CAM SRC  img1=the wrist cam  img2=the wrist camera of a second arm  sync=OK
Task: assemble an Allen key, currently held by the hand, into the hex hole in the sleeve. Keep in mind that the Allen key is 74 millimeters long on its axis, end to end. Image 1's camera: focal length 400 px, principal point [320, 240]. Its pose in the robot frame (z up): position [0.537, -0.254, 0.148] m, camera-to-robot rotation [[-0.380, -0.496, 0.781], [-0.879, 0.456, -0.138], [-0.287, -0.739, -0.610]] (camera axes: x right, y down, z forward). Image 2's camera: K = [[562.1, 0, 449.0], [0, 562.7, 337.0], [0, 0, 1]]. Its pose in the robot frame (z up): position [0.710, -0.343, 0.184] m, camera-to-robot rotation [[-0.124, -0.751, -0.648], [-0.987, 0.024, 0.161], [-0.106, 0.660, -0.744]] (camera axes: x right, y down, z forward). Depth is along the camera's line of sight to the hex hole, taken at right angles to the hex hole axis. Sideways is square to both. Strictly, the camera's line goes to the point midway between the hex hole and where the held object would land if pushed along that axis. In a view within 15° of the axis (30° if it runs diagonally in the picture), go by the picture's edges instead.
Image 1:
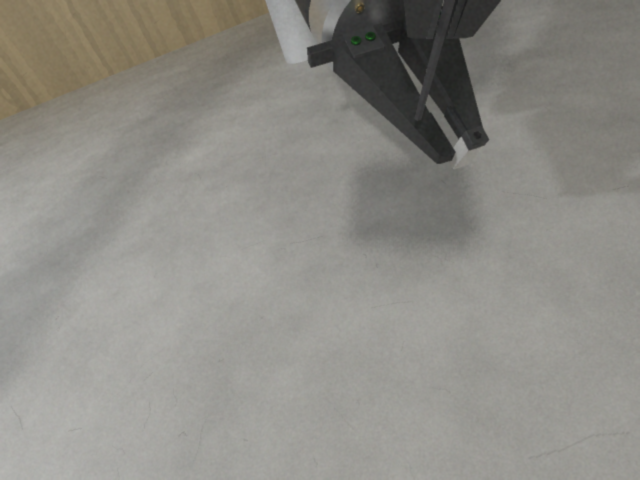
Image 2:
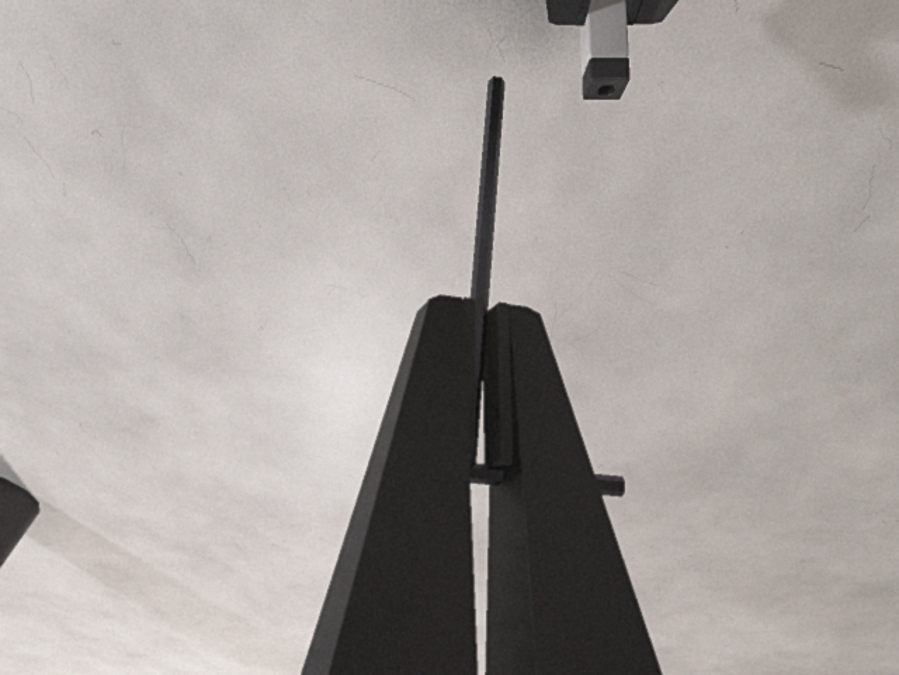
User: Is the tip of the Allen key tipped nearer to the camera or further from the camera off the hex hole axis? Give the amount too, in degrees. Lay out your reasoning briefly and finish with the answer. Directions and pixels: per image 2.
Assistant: Tip at [496, 80]
30 mm back along its center line: [485, 228]
If it were straight, that would be at [498, 232]
The difference has a component of 4.6 px nearer to the camera
At about 2.05 px/mm, that's 4.6 / 2.05 = 2.2 mm
Its rear end leans asin(2.2 / 30) = 4° that way, so its tip points further from the camera
Answer: 4 deg further
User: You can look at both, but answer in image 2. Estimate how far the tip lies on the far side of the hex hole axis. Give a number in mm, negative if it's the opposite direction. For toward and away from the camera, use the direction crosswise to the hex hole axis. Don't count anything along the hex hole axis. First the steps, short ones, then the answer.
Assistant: Image 2: tip at [496, 80], hex hole at [605, 90]
Image 1: tip at [417, 117], hex hole at [477, 135]
Let g be the gap along the axis, d the offset away from image 2's camera, and s the offset to the right in image 2
s ≈ -21.4 mm
In image 2 it looks -4.8 mm out along the axis: 0.85 g + 0.53 d + 0.05 s = -4.8
In image 1 it looks -23.8 mm across the axis (right is positive): 0.94 d + 0.35 s = -23.8
Solving: g = 6.4 mm, d = -17.4 mm
Answer: -17.4
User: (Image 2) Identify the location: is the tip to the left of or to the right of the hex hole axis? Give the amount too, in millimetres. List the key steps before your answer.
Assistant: Tip at [496, 80], hex hole at [605, 90]
Gap along the axis ≈ 6.4 mm
Pushed straight in, it lands at [496, 50]
Its miss has a component of 108.3 px to the left
Scale that way ≈ 5.07 px/mm
Offset = 108.3 / 5.07 = 21.4 mm
Answer: 21.4 mm left
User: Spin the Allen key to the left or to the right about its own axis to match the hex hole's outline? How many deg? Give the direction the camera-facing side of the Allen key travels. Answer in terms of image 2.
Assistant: Can't tell exactly from this view: somewhere between 7 deg left and 25 deg right. A closer look or another angle would help.
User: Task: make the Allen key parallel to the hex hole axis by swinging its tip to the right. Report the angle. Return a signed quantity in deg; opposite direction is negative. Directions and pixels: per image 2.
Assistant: -4
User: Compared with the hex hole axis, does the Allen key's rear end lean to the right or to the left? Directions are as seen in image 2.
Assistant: Left
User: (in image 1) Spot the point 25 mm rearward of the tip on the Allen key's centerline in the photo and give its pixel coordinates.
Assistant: [428, 77]
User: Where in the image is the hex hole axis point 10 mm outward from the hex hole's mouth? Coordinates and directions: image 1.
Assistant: [487, 122]
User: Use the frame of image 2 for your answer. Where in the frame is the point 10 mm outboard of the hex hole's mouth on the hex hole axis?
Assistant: [607, 134]
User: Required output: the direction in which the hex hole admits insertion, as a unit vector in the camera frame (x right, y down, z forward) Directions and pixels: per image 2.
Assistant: [0.00, -0.99, 0.16]
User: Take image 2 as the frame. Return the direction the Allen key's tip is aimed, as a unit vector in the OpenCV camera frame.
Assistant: [0.09, -0.97, 0.22]
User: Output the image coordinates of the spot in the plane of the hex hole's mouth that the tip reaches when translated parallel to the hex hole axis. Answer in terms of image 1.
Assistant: [414, 125]
